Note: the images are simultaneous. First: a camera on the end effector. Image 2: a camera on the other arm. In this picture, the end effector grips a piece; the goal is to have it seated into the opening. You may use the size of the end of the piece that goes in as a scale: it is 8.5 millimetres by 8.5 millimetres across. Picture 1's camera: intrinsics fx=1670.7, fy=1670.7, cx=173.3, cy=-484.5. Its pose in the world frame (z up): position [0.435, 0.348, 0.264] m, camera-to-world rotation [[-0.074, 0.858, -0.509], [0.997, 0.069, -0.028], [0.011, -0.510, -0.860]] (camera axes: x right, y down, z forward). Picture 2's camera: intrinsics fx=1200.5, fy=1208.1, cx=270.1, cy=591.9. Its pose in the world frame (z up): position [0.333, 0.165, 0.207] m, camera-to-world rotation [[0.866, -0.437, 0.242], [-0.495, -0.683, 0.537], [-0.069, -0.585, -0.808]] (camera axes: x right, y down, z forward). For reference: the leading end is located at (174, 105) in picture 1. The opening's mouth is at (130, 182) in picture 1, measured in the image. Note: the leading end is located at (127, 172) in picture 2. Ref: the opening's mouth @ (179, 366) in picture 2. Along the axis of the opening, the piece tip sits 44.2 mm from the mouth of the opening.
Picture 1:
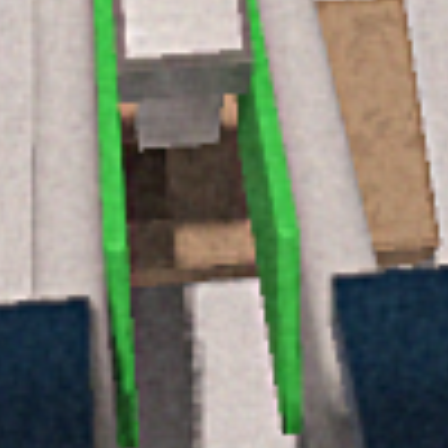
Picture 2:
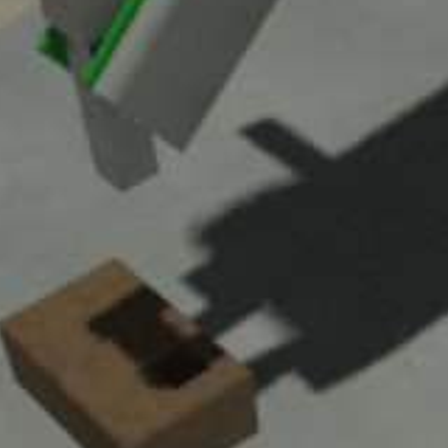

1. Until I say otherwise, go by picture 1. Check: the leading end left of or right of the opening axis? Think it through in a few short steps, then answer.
Leading end at (174, 105), opening at (130, 182)
Gap along the axis ≈ 44.2 mm
Pushed straight in, it lands at (171, 174)
Its miss has a component of 41.1 px right
Scale that way ≈ 7.62 px/mm
Offset = 41.1 / 7.62 = 5.4 mm
Answer: Right
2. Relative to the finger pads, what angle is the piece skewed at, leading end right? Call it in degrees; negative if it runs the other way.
0
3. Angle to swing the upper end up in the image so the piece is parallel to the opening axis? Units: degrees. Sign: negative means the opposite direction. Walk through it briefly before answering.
Leading end at (174, 105)
30 mm back along its center line: (178, 30)
If it were straight, that would be at (178, 38)
The difference has a component of 8.3 px up in the image
At about 10.93 px/mm, that's 8.3 / 10.93 = 0.8 mm
Its upper end leans asin(0.8 / 30) = 2° that way, so its leading end points down in the image
Answer: -2
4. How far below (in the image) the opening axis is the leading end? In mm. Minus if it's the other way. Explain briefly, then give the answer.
Leading end at (174, 105), opening at (130, 182)
Gap along the axis ≈ 44.2 mm
Pushed straight in, it lands at (171, 174)
Its miss has a component of 7.4 px up in the image
Scale that way ≈ 8.1 px/mm
Offset = 7.4 / 8.1 = 0.9 mm
Answer: -0.9
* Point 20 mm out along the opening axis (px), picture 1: (128, 154)
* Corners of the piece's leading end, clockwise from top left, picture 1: (133, 68), (210, 62), (217, 142), (138, 149)
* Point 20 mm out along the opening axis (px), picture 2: (165, 290)
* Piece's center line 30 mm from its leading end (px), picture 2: (93, 13)
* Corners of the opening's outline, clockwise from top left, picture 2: (147, 365), (184, 343), (211, 366), (173, 389)
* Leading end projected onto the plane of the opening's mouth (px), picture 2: (162, 353)
